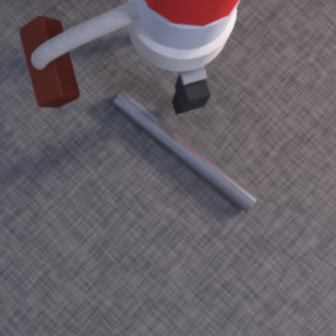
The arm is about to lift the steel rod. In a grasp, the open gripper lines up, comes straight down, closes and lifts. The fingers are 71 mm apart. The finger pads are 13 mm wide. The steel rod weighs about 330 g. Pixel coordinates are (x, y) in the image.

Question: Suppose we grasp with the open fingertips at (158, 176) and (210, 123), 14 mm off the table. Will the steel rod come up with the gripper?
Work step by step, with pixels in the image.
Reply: Way in: clear.
The fingers overlap it by 4 mm from their tips.
They meet a corner or a slope.
That's too steep for friction to hold.
Answer: No
